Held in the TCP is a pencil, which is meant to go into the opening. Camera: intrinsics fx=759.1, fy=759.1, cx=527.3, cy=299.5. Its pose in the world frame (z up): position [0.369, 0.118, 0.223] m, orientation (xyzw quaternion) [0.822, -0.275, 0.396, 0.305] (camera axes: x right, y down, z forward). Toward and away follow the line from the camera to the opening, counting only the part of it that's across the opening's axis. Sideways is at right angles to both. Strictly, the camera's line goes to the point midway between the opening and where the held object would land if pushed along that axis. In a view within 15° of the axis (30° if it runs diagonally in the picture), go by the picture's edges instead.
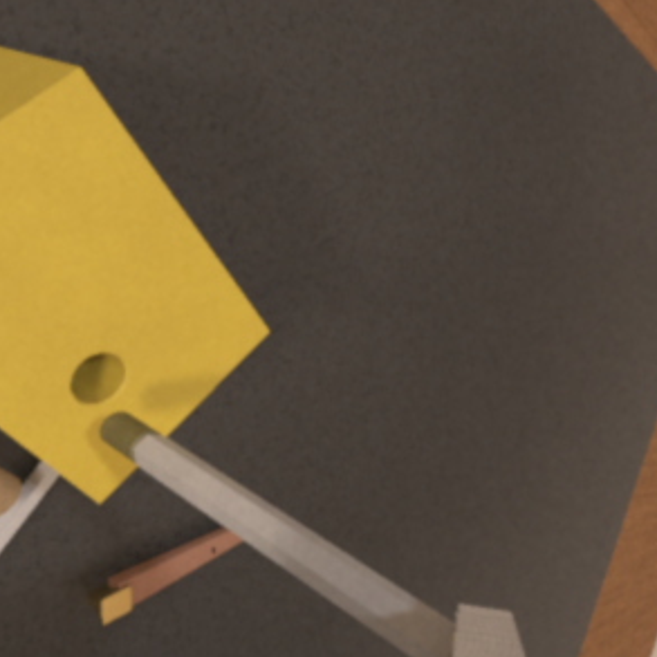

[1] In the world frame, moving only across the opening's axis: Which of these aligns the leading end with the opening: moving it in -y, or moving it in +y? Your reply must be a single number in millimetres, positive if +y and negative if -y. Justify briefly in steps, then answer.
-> Move down in the image ≈ -6.1 mm, along [-0.99, -0.13, 0.00]
Move away from the camera ≈ -2.3 mm, along [0.13, -0.99, 0.00]
y: -6.1 × -0.13 + -2.3 × -0.99 = 3.1 mm
=> 3.1
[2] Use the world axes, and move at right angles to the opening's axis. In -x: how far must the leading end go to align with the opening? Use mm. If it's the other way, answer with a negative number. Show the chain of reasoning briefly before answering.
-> Move down in the image ≈ -6.1 mm, along [-0.99, -0.13, 0.00]
Move away from the camera ≈ -2.3 mm, along [0.13, -0.99, 0.00]
x: -6.1 × -0.99 + -2.3 × 0.13 = 5.7 mm
=> -5.7
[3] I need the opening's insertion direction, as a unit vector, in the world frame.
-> [0.00, 0.00, -1.00]
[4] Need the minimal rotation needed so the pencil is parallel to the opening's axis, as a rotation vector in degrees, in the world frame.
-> [0, 0, 0]
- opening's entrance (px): (100, 379)
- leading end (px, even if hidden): (114, 425)
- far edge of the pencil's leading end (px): (122, 431)
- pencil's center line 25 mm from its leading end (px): (185, 473)
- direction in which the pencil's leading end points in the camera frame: [-0.82, -0.28, 0.50]
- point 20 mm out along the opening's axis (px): (152, 412)
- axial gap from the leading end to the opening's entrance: 10.7 mm
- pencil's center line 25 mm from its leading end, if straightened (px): (185, 473)
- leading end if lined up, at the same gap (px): (127, 396)
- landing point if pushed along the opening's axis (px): (87, 407)
